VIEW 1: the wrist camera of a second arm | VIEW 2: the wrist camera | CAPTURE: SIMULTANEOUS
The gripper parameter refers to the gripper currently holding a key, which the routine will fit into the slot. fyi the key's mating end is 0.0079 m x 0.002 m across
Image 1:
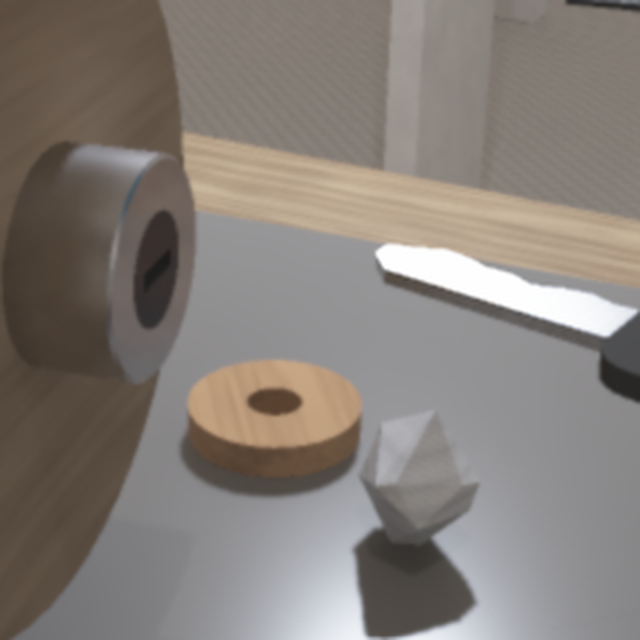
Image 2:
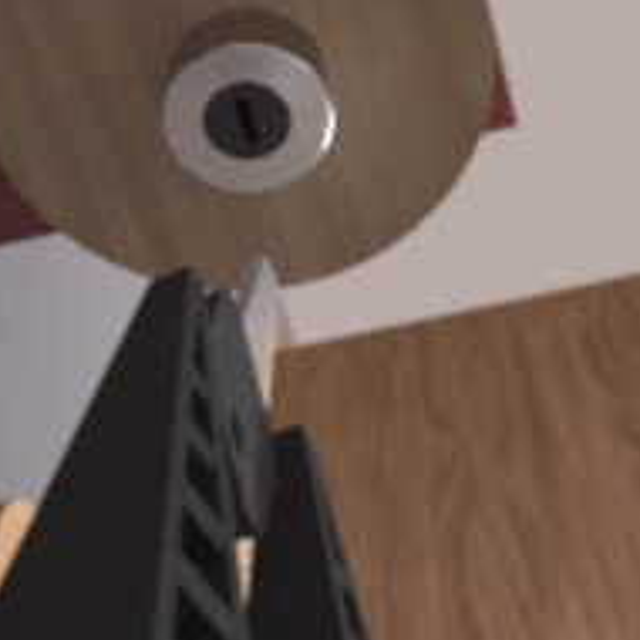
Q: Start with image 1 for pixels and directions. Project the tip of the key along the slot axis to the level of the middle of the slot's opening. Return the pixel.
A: [191, 231]
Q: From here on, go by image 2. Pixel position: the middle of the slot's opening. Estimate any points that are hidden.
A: [246, 121]
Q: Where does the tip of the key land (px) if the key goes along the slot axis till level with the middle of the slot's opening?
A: [268, 180]
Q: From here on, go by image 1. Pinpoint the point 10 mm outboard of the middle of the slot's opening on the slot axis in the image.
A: [239, 281]
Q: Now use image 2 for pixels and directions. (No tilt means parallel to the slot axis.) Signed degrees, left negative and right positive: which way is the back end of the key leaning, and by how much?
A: -5.7°
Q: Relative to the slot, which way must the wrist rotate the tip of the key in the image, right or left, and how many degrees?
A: Left, 5.7 degrees
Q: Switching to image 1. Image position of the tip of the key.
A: [382, 257]
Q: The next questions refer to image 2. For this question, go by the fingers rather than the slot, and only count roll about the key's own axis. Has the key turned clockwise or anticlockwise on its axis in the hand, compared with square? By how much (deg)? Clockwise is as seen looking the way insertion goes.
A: 11.1° clockwise
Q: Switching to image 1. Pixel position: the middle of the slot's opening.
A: [156, 270]
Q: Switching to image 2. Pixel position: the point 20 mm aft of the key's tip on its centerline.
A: [252, 331]
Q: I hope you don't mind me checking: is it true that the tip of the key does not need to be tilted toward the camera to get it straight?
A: No
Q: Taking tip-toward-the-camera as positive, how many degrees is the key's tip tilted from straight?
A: -19.5 degrees
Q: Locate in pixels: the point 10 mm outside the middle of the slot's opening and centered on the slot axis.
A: [245, 156]
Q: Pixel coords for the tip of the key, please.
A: [267, 277]
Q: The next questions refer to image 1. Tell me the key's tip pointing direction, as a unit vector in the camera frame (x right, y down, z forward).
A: [-0.78, -0.28, 0.55]
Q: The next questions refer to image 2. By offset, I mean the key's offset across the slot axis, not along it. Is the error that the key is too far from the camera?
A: Yes
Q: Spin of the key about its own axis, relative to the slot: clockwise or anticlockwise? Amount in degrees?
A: 0.9° anticlockwise
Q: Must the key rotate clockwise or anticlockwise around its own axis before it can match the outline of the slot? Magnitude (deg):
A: 0.9° clockwise
